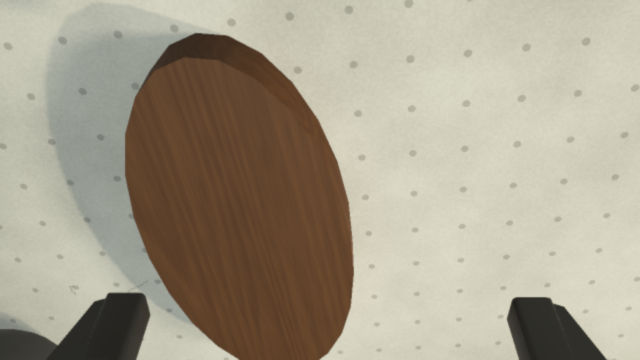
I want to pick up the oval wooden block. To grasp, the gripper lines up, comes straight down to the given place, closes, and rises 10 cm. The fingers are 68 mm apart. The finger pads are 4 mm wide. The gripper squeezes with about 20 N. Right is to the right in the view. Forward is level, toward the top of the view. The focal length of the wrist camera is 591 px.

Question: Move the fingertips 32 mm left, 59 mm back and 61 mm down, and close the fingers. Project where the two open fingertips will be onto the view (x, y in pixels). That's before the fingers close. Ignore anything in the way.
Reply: (130, 285) and (334, 287)

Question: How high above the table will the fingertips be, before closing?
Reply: 7 mm

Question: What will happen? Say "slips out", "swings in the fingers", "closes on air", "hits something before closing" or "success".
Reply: hits something before closing

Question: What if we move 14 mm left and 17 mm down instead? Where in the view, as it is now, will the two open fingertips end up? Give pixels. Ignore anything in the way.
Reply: (104, 242) and (423, 245)

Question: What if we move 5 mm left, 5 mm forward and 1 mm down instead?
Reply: (120, 280) and (487, 283)

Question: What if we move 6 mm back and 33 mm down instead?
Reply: (187, 217) and (470, 220)
